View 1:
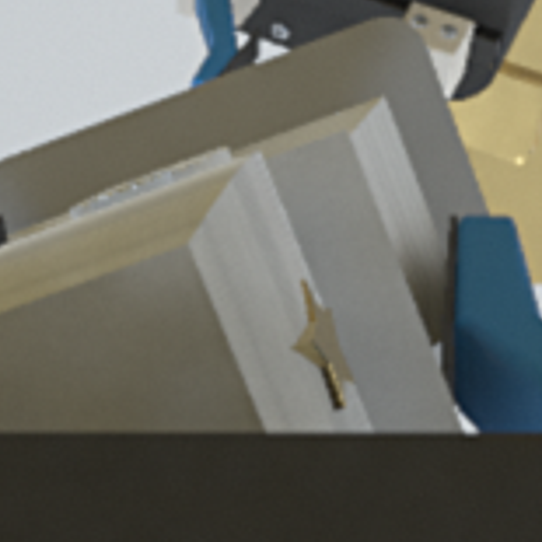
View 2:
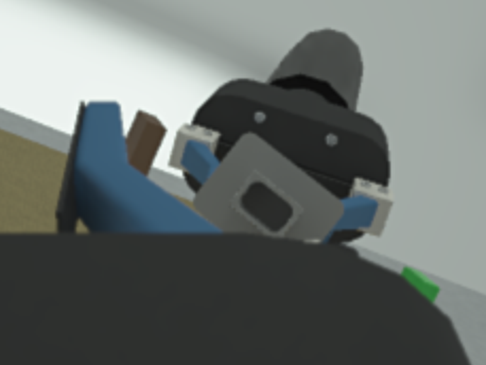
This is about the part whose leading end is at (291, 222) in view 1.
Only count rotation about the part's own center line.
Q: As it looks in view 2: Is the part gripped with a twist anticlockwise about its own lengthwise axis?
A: No
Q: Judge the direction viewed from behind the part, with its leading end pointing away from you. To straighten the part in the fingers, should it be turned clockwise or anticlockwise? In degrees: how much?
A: Clockwise, 20°
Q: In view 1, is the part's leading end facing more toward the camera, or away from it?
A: Away
